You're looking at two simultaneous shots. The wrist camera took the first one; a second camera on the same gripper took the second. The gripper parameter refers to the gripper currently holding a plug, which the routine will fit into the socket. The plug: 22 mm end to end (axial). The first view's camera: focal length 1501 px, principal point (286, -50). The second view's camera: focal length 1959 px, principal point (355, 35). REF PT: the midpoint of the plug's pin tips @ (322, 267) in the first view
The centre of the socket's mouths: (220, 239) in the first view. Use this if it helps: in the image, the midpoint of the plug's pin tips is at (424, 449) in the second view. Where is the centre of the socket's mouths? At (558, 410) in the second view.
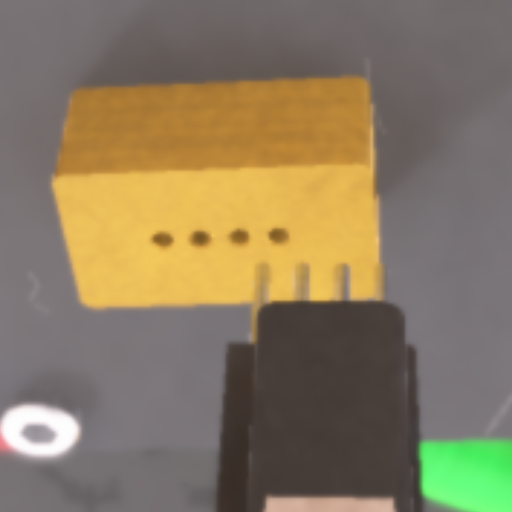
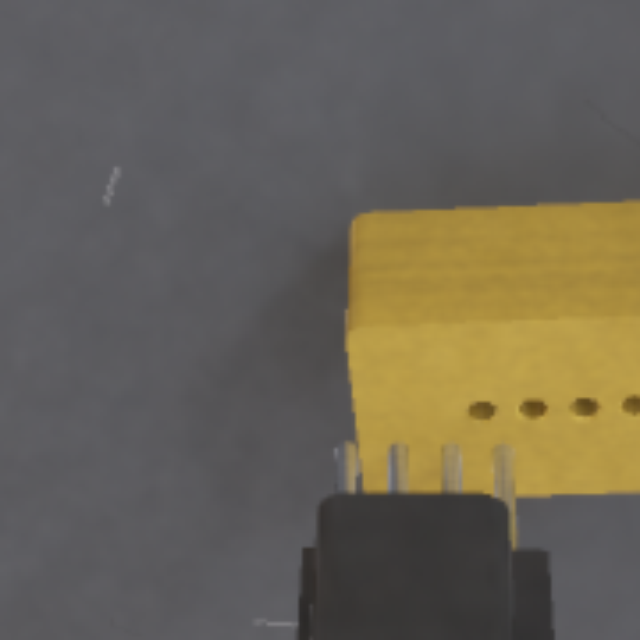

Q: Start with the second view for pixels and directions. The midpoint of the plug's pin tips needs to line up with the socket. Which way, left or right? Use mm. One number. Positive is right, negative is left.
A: 6.7

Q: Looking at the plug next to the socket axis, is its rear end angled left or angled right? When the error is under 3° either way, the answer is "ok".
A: ok

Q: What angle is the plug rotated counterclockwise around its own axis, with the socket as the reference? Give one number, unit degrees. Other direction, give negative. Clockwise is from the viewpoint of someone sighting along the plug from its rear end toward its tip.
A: -3.8
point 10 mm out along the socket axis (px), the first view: (210, 364)
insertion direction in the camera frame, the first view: [0.03, -0.60, 0.80]
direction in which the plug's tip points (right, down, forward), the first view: [0.03, -0.60, 0.80]
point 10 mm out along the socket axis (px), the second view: (571, 574)
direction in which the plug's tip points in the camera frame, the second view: [0.03, -0.60, 0.80]
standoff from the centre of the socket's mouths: 2.5 mm
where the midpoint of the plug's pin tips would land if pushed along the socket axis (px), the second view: (424, 411)
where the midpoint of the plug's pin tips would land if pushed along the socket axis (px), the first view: (322, 238)

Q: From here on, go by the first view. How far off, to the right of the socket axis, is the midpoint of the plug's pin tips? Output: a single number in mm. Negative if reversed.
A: 6.7
